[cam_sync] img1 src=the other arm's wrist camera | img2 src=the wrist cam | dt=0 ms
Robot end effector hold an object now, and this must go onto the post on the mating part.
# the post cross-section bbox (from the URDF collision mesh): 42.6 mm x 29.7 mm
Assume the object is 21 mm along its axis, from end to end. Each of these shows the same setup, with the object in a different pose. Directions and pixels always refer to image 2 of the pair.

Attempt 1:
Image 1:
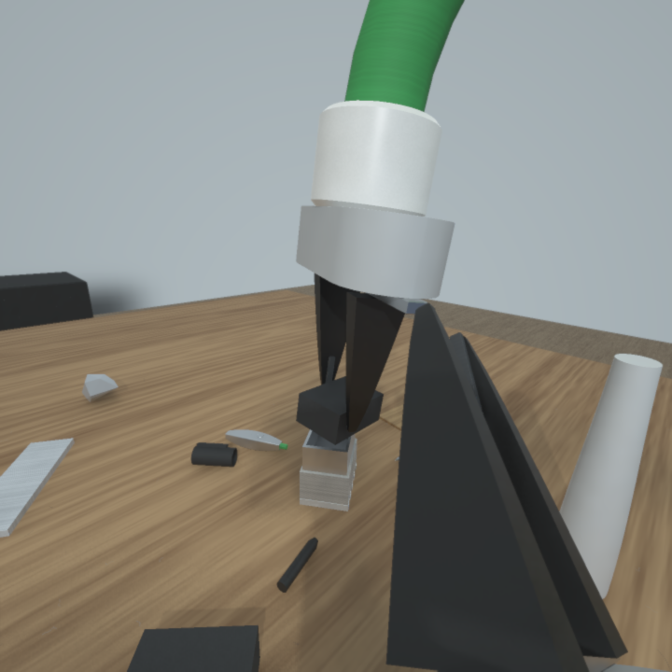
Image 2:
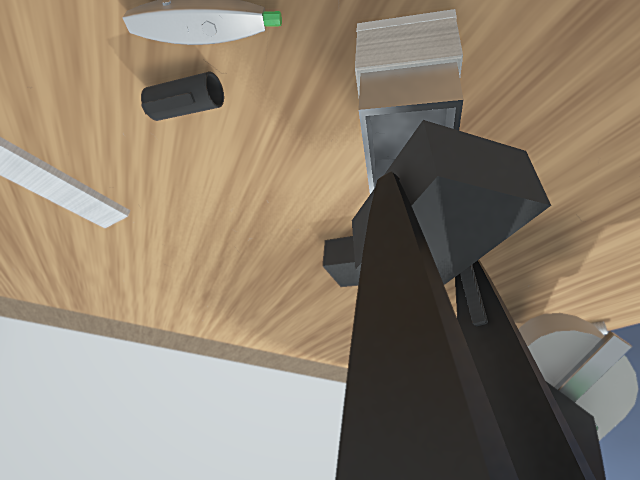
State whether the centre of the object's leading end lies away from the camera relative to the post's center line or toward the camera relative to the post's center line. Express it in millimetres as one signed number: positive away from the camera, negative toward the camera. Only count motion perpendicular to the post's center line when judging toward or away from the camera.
4.0
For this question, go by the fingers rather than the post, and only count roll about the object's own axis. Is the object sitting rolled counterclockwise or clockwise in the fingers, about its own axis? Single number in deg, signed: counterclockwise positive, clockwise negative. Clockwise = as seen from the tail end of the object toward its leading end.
29
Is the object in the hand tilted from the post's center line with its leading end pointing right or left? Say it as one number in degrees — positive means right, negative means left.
-6
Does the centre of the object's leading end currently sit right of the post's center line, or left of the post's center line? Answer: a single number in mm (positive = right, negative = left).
5.6
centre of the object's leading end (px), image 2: x=429, y=188
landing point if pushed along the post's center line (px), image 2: x=427, y=162

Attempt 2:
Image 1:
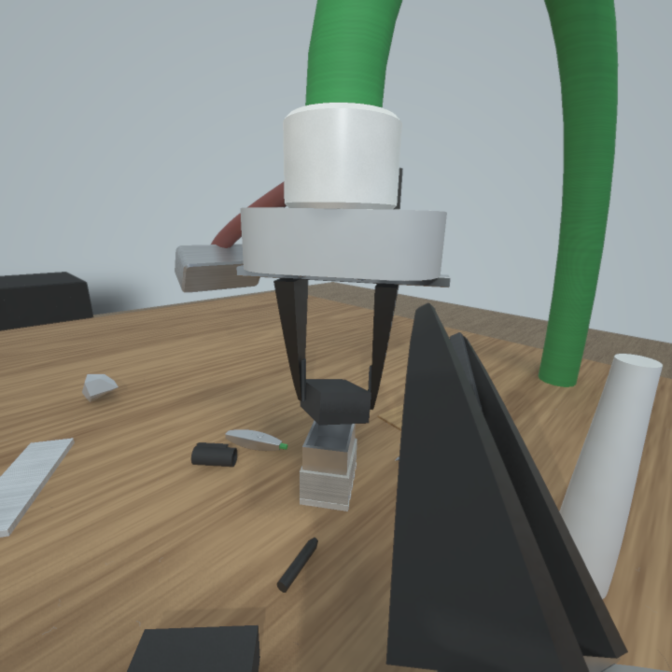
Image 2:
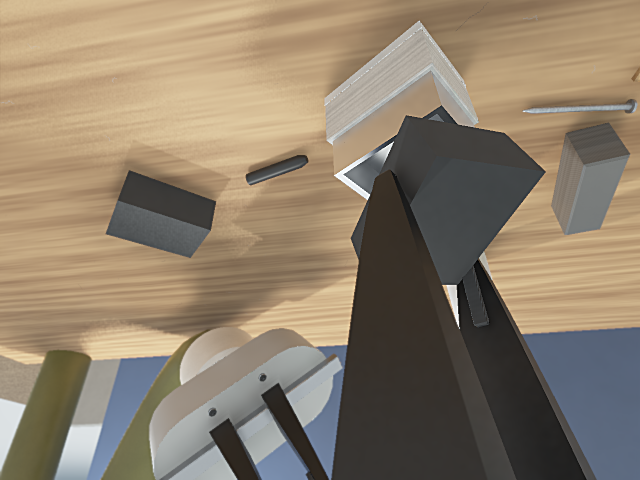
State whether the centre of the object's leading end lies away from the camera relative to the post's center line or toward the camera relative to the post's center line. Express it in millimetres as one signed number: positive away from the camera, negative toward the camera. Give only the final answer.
-1.1
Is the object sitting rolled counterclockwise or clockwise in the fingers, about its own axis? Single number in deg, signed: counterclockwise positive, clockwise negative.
31
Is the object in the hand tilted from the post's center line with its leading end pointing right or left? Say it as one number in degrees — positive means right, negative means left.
-14
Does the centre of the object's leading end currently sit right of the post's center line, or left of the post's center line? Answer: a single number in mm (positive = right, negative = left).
2.7
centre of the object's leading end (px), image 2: x=421, y=188
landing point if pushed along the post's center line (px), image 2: x=415, y=162
